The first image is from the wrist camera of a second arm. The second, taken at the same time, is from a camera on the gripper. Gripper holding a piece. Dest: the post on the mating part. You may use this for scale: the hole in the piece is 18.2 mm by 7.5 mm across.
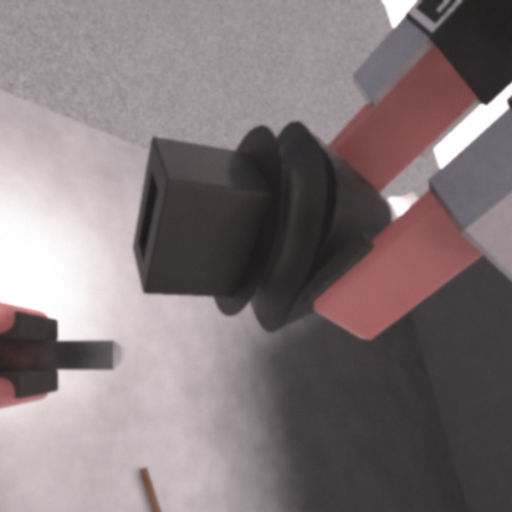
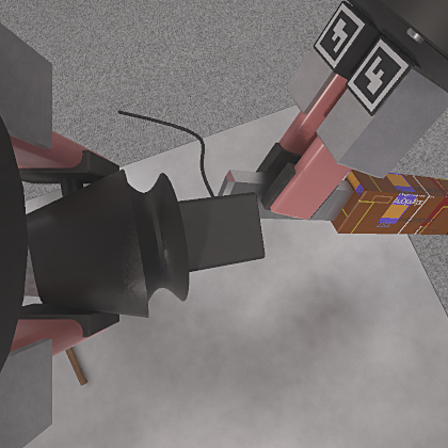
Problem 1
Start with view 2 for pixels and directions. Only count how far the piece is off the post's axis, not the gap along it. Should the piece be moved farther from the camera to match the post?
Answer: Yes
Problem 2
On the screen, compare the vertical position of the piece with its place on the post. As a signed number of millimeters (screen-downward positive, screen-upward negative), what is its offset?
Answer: +10.2 mm
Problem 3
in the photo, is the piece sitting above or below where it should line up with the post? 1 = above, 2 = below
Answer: 2
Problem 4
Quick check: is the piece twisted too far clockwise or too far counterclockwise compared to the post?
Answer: clockwise
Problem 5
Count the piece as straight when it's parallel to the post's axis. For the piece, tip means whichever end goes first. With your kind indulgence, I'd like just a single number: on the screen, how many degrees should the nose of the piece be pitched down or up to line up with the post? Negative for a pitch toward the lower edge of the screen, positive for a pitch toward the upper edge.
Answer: -10°
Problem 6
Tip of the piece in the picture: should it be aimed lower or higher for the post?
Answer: lower
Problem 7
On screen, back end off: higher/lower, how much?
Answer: Lower, 10°
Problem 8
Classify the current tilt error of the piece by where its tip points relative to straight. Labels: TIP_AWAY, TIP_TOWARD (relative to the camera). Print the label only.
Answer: TIP_TOWARD
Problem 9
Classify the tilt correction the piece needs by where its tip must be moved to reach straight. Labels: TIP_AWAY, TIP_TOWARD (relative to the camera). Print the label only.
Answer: TIP_AWAY
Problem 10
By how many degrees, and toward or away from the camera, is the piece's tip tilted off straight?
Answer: 9 degrees, toward the camera.
